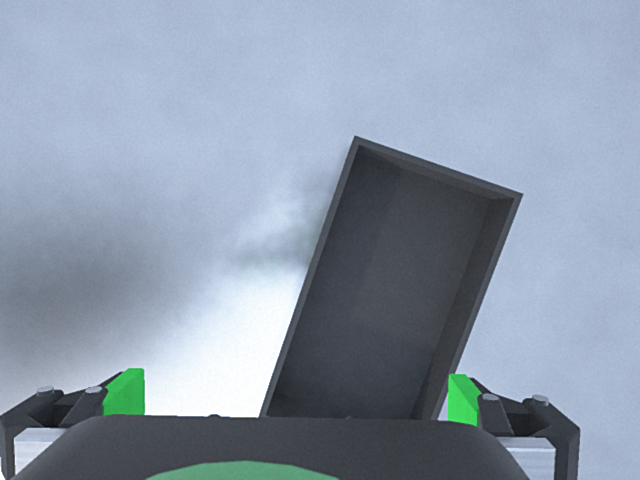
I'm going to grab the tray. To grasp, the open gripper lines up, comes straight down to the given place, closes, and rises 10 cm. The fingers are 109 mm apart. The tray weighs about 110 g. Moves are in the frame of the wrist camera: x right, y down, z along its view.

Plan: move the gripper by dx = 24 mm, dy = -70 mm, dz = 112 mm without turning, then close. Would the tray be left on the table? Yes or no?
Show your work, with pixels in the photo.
Open fingertips: (257, 215) and (433, 218)
Their height above the table: 16 mm
Way in: clear.
The fingers overlap it by 21 mm from their tips.
Width at the pads: 9 mm
Once gripped, the pads press on it head-on.
Weight: about 110 g
Center of mass: (381, 300), 63 mm horizontally from the middle of where it's gripped
The pads can hold that.
Answer: No
